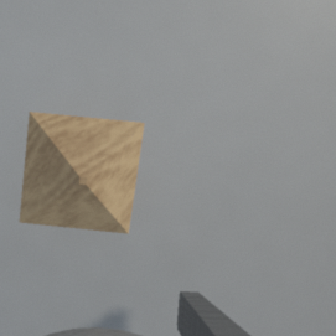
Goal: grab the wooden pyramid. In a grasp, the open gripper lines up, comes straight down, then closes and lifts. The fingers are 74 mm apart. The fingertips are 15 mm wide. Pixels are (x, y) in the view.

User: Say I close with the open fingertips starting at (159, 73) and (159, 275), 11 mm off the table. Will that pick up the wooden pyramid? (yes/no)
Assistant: no
